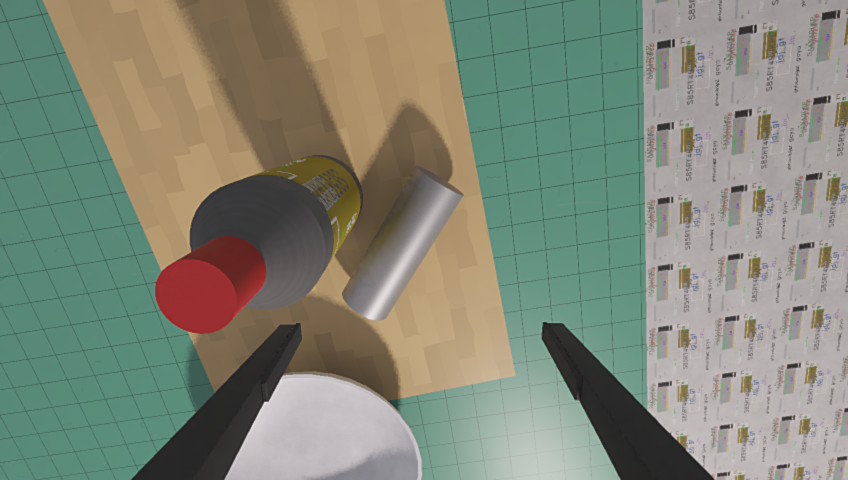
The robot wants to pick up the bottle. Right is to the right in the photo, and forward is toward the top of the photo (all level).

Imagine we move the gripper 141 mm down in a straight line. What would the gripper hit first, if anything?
The bottle
